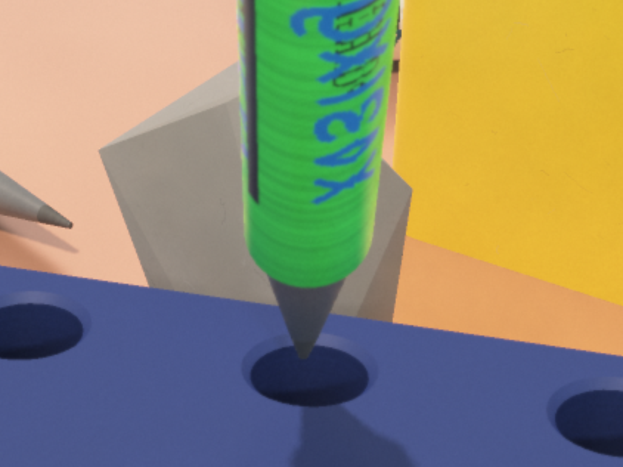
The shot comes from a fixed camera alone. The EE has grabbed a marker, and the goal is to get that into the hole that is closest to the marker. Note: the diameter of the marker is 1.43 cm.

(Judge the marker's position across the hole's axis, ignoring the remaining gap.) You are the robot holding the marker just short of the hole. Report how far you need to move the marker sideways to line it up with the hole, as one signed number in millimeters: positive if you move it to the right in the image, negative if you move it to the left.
+0.9 mm
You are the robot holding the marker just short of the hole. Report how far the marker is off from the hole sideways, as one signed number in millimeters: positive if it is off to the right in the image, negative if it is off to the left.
-0.9 mm
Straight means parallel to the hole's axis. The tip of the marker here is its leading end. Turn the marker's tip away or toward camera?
toward
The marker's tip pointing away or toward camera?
away
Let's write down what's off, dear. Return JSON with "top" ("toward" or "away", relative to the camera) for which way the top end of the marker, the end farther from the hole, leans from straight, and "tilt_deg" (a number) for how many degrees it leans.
{"top": "toward", "tilt_deg": 33}
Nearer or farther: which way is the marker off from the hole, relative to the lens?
Nearer
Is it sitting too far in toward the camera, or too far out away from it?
Too far in toward the camera
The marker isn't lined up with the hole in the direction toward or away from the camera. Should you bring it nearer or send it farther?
Farther
